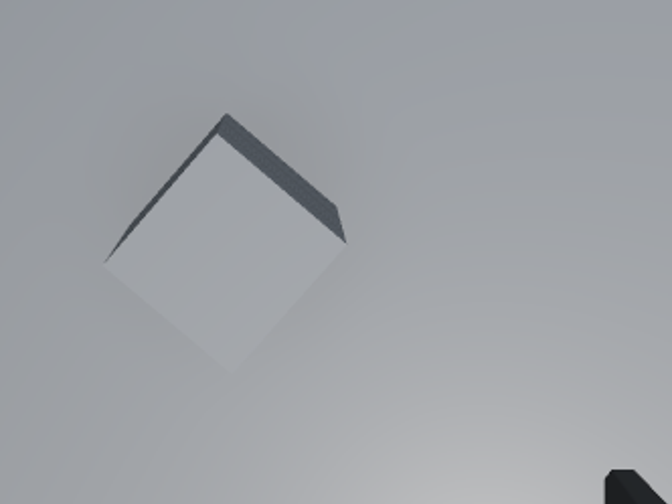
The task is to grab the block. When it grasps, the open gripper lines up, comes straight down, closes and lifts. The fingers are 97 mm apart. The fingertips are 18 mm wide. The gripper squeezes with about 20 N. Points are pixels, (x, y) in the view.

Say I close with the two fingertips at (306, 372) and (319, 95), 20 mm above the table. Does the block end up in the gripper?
No
